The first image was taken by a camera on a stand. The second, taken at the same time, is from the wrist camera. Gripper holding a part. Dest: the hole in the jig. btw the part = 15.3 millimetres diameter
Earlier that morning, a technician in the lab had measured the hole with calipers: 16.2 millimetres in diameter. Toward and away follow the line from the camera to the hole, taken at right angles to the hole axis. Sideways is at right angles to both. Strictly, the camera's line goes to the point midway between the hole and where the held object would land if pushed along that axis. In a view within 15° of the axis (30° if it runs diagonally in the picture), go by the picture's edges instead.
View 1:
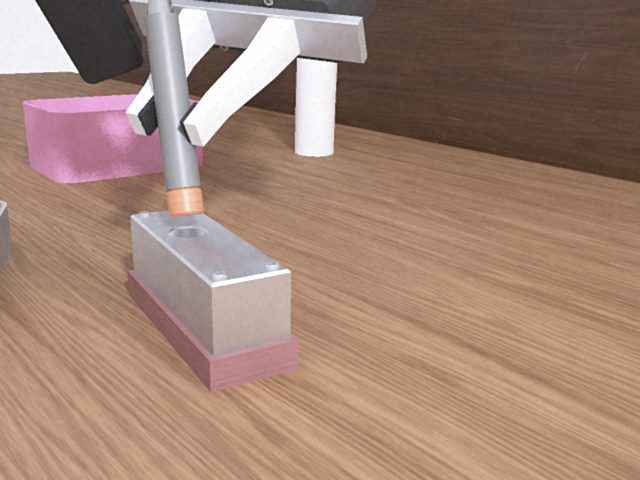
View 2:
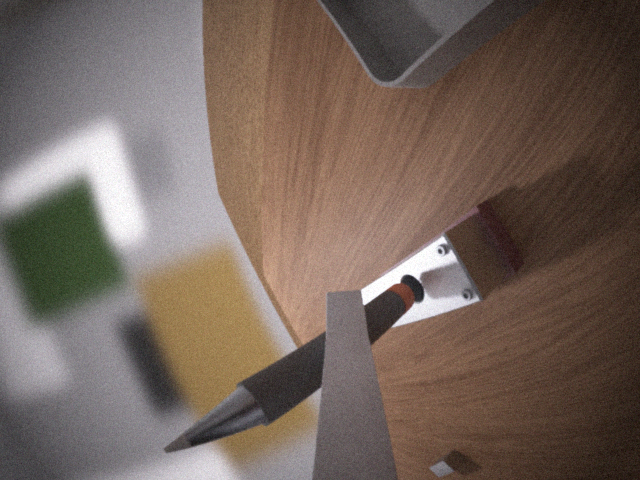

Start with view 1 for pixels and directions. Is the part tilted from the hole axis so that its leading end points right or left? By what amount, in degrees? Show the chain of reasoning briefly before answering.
Leading end at (186, 215)
50 mm back along its center line: (172, 104)
If it were straight, that would be at (182, 102)
The difference has a component of 10.3 px left
At about 2.33 px/mm, that's 10.3 / 2.33 = 4.4 mm
Its back end leans asin(4.4 / 50) = 5° that way, so its leading end points right
Final answer: 5° right
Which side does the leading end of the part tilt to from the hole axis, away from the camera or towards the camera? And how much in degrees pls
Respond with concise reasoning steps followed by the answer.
If it were straight, the part would be seen about 74° from end-on
It's seen about 94° from end-on
Its back end leans 94 - 74 = 20° away from the camera, so its leading end points towards the camera
Final answer: 20° towards
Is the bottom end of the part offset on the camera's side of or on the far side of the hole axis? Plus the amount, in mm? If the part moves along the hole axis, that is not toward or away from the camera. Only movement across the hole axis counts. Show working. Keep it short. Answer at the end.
View 1: leading end at (186, 215), hole at (187, 231)
View 2: leading end at (401, 296), hole at (411, 289)
Let g be the gap along the axis, d the offset away from view 1's camera, and s the offset to the right in view 1
s ≈ 0.1 mm
In view 1 it looks 7.4 mm out along the axis: 0.95 g + 0.3 d = 7.4
In view 2 it looks 6.2 mm out along the axis: 0.8 g - 0.54 d + 0.26 s = 6.2
Solving: g = 7.8 mm, d = 0.1 mm
Final answer: 0.1 mm to the far side
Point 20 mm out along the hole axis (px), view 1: (185, 188)
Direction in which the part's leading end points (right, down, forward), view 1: [0.13, 0.99, -0.01]
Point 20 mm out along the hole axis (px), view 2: (384, 307)
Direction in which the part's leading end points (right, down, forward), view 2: [0.68, -0.21, 0.70]
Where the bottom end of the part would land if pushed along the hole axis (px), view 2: (411, 289)
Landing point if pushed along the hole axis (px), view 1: (187, 231)
